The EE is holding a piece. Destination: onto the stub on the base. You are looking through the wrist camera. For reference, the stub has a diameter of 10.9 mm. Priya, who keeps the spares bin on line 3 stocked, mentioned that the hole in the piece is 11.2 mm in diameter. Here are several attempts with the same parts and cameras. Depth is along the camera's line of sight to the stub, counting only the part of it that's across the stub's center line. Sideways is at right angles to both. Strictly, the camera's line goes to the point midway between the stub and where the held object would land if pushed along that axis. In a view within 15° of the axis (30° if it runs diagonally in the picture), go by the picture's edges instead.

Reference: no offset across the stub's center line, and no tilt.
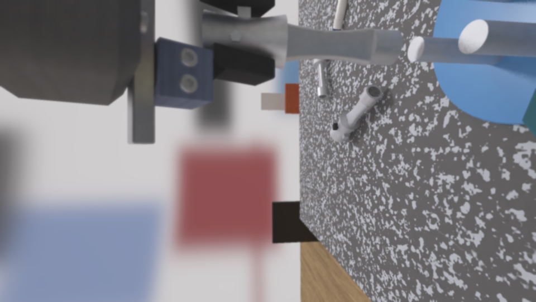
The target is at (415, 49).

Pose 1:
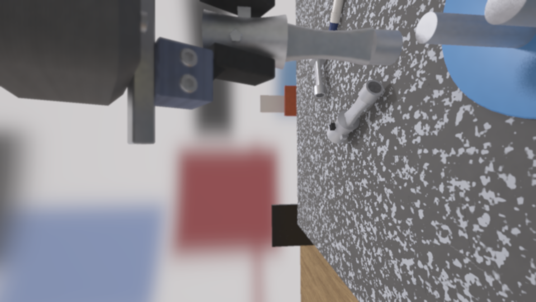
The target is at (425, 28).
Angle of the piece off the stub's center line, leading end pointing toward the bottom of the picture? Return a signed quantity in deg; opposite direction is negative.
0
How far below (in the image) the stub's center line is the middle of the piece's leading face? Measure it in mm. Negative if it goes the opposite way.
8
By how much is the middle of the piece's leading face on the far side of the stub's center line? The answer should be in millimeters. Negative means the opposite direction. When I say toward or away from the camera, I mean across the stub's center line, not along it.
17
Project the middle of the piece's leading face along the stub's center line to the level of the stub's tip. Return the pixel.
(394, 48)

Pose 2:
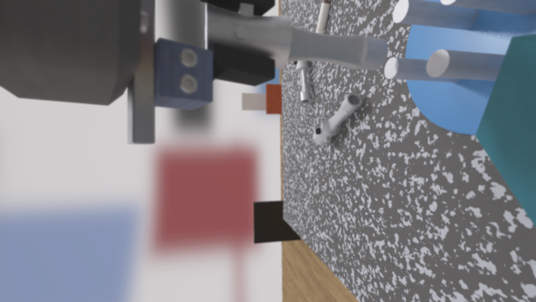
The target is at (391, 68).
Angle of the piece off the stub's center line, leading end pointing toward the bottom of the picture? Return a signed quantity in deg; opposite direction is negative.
2
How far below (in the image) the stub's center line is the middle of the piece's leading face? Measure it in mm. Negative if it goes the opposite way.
-6
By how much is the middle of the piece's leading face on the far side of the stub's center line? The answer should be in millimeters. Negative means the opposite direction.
-1
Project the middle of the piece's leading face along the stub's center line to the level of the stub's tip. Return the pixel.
(395, 56)
